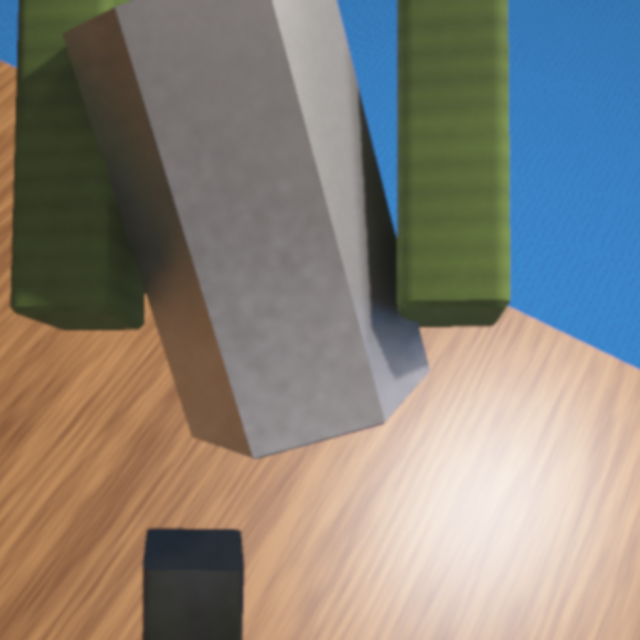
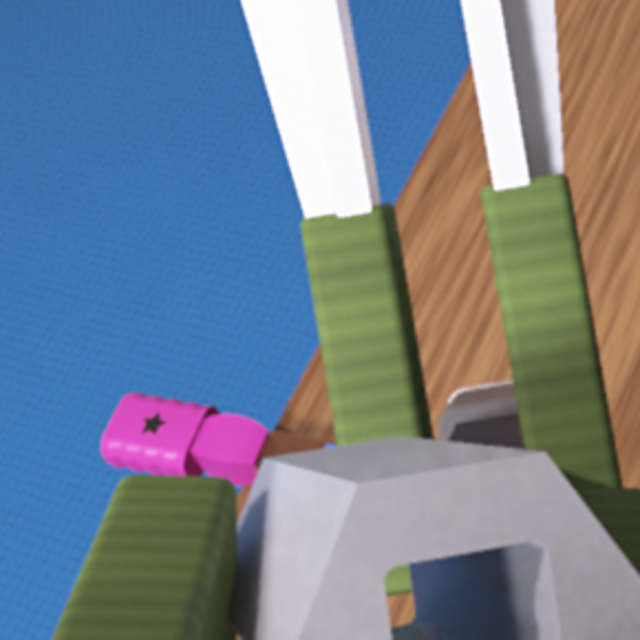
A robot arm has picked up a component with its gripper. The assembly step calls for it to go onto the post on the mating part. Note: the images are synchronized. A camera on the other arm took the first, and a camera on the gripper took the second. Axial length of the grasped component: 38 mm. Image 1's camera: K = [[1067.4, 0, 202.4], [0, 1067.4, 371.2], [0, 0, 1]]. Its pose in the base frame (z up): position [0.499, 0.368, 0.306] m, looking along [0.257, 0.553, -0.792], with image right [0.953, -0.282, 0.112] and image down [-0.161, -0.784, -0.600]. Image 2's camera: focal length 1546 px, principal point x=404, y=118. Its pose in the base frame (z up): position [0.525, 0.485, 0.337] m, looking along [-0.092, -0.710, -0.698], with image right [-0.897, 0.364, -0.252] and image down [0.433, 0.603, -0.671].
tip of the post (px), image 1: x=193, y=548
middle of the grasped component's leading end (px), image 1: x=310, y=407
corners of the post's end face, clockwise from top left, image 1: x=146, y=527, x=241, y=529, x=245, y=570, x=141, y=569
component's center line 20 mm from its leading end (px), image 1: x=250, y=197
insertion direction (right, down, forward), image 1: [-0.02, 0.97, 0.26]
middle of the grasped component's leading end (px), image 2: x=348, y=570
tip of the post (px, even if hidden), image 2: x=483, y=532
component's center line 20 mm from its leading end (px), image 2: x=406, y=602
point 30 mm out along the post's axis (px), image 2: x=475, y=595
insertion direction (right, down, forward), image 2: [0.07, 0.12, 0.99]
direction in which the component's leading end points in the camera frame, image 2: [-0.23, 0.17, 0.96]
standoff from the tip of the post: 1.46 cm
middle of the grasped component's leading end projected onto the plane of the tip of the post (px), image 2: x=365, y=542
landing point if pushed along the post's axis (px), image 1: x=304, y=553

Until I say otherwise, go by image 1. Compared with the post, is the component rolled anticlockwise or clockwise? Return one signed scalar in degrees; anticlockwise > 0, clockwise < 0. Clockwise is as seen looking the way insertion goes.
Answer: -1

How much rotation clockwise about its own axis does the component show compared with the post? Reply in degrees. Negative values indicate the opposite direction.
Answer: +1

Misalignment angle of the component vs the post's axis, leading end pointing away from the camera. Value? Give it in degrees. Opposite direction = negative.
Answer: +1

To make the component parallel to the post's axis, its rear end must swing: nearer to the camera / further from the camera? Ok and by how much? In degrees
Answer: 1° further

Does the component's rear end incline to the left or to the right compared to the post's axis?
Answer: left

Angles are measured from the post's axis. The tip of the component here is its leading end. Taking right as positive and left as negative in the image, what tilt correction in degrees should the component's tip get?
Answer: -18°

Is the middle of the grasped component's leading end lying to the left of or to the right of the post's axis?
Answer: right
